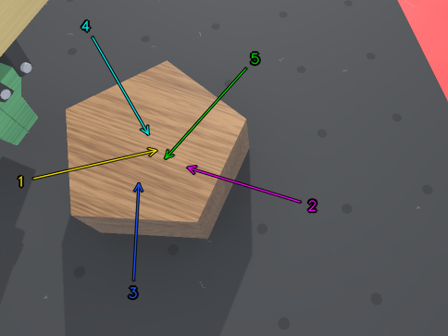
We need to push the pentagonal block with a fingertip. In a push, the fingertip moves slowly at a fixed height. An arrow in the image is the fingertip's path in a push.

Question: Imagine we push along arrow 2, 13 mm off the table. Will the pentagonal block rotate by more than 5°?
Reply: No.
